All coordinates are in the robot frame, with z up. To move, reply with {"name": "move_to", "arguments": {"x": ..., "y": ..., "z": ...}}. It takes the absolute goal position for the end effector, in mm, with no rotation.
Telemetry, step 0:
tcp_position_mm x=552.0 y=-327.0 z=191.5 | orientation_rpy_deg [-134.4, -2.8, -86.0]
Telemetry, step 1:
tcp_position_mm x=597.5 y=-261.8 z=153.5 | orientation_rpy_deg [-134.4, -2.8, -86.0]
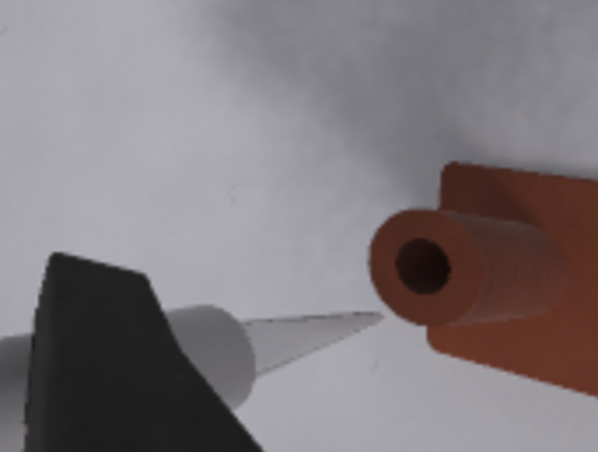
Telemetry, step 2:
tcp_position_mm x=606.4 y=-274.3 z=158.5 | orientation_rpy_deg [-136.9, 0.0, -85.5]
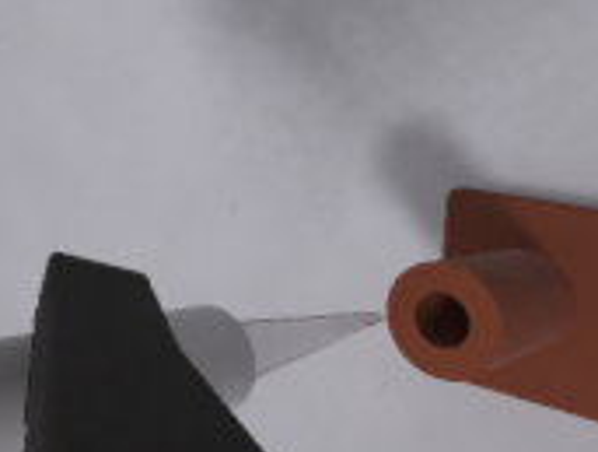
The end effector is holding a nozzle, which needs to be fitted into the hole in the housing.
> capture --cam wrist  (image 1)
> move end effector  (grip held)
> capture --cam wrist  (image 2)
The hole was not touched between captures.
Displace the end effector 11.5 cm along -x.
{"name": "move_to", "arguments": {"x": 491.4, "y": -274.3, "z": 158.5}}
